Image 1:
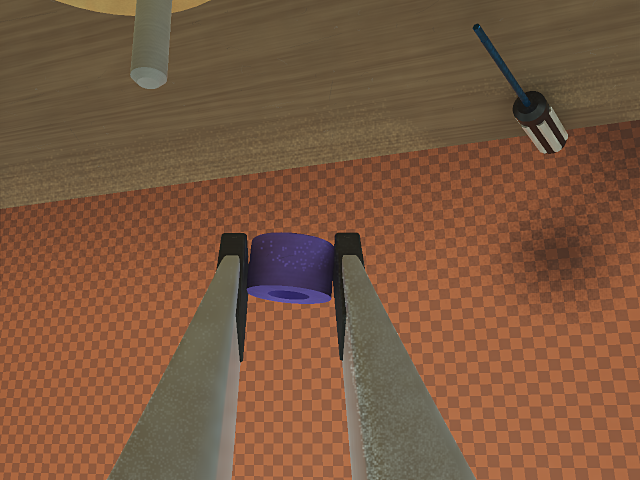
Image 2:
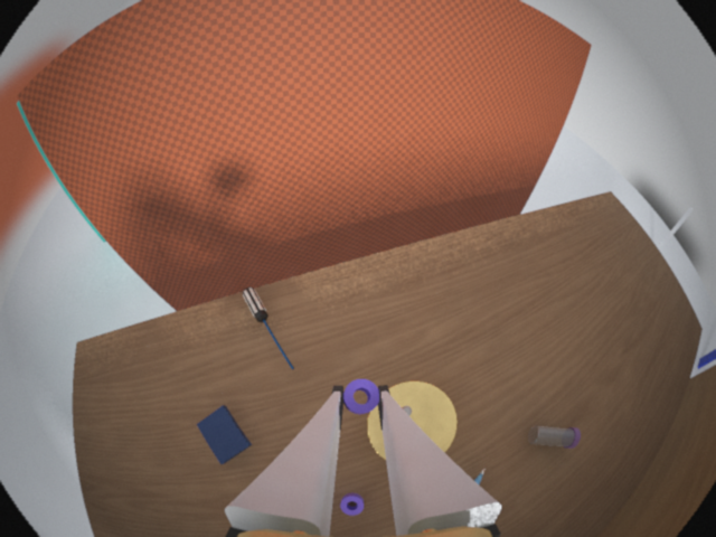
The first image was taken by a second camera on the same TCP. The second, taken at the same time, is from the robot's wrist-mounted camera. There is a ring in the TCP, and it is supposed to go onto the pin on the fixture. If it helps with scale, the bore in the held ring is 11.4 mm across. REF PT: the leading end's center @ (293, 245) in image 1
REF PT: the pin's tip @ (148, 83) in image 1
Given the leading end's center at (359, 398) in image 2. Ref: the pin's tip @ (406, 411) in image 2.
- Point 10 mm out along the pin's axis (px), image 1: (145, 114)
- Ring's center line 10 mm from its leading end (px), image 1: (290, 279)
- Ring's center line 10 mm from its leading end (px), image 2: (361, 396)
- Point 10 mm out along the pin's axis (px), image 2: (408, 410)
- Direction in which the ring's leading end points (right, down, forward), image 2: [-0.10, 0.57, 0.82]
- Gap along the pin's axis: 45.7 mm
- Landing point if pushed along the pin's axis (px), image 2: (359, 403)
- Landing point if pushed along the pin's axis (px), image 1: (292, 99)
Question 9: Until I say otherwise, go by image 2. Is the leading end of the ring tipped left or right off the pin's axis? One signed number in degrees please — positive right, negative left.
-5.9
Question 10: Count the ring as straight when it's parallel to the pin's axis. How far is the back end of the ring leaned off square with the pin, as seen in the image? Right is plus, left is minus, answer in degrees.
5.9°
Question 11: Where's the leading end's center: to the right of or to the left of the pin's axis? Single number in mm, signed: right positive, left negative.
-41.1
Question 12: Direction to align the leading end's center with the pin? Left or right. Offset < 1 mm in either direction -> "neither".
Right
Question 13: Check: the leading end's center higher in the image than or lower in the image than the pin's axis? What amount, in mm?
Higher, 8.1 mm
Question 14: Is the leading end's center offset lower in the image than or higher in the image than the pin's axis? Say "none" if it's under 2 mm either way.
Higher
